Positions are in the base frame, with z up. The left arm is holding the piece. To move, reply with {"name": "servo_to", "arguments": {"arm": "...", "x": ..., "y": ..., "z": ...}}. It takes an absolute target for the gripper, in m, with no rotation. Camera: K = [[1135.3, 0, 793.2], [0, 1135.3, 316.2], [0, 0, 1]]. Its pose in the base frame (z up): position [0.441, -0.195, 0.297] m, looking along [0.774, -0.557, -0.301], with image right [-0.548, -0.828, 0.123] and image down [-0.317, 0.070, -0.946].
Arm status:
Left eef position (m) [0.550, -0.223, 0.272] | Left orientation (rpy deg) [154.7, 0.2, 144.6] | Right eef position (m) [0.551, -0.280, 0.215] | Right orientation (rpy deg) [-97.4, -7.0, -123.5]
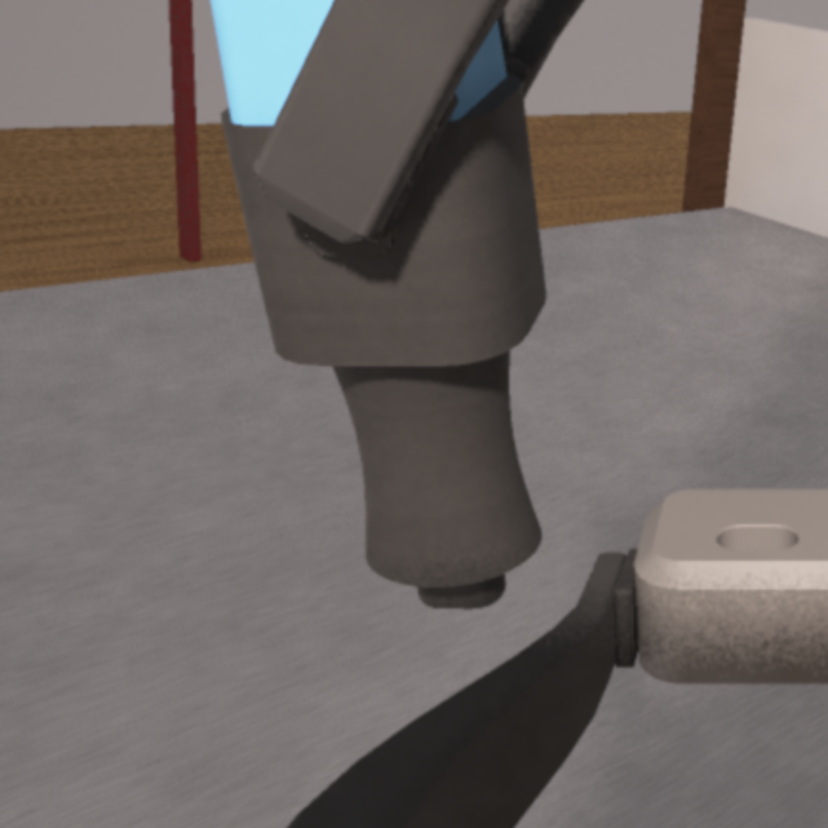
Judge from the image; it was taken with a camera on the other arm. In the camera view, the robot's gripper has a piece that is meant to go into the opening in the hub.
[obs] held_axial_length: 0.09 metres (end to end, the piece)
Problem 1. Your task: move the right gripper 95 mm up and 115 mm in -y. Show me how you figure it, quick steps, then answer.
Now at [0.551, -0.280, 0.215]
Move by [0.000, -0.115, 0.095]
x: 0.551 + 0.000 = 0.551
y: -0.280 - 0.115 = -0.395
z: 0.215 + 0.095 = 0.310
=> {"name": "servo_to", "arguments": {"arm": "right", "x": 0.551, "y": -0.395, "z": 0.310}}

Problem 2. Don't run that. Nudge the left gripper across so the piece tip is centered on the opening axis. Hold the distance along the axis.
{"name": "servo_to", "arguments": {"arm": "left", "x": 0.545, "y": -0.259, "z": 0.276}}
